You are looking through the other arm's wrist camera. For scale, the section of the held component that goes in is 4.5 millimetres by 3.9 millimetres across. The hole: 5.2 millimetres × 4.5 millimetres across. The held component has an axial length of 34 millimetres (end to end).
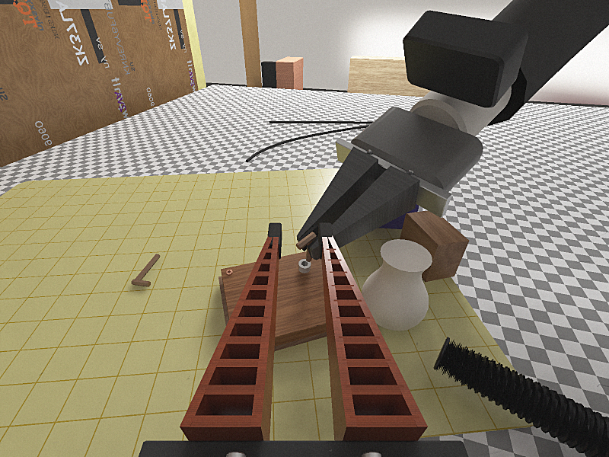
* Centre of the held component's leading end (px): x=308, y=259
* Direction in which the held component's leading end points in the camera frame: [-0.02, 0.53, 0.85]
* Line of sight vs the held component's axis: 27°
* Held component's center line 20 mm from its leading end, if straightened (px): x=310, y=239
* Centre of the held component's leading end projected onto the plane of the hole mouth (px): x=308, y=262

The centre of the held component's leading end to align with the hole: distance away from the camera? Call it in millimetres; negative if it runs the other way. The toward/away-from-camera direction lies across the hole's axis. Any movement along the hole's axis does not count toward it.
-1

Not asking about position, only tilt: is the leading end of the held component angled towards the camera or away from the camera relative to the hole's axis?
Away

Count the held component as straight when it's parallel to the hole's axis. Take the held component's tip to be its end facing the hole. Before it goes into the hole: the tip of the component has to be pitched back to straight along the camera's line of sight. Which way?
Toward the lens
